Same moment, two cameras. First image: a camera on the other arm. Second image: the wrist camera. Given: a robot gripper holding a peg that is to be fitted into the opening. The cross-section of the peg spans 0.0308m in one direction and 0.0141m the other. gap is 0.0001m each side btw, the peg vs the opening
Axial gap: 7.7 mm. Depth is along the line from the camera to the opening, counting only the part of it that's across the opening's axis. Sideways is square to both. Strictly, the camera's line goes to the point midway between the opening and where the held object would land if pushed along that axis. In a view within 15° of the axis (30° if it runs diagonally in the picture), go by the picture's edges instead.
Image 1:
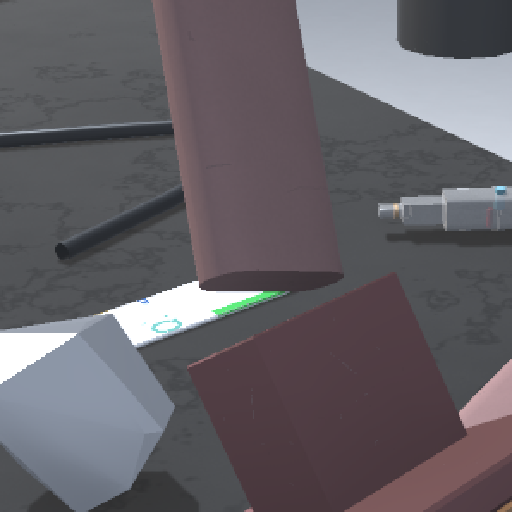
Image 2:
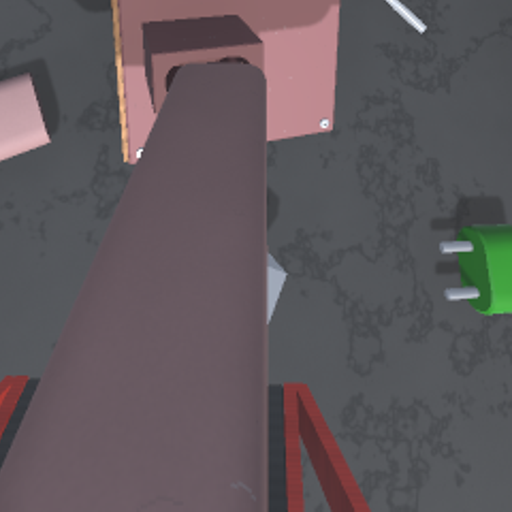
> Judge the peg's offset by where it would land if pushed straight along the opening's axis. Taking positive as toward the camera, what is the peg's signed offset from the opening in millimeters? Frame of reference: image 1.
+2.3 mm
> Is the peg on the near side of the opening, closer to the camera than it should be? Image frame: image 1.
Yes
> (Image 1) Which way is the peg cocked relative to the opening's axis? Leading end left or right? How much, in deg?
left, 15 degrees
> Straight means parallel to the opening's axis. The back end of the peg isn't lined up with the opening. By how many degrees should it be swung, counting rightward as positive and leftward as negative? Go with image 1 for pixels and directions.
-15°
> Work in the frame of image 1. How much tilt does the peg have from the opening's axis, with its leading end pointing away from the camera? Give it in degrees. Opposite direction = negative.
-12
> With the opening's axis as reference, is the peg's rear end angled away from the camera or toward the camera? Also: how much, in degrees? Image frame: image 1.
away, 12 degrees
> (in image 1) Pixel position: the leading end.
[273, 281]
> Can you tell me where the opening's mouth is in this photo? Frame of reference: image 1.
[292, 318]
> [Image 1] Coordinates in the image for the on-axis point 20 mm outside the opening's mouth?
[248, 221]
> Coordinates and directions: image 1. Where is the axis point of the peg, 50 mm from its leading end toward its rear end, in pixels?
[230, 31]
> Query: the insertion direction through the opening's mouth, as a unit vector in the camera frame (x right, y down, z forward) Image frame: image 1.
[0.41, 0.91, 0.09]
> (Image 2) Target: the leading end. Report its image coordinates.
[220, 82]
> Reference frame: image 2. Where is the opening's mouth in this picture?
[210, 78]
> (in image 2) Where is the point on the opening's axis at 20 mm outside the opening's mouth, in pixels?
[224, 104]
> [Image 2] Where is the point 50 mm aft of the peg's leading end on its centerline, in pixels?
[200, 173]
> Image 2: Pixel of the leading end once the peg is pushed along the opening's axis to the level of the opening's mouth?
[215, 73]
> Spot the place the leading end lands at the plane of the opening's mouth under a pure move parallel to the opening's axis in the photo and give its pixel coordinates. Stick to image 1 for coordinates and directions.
[290, 319]
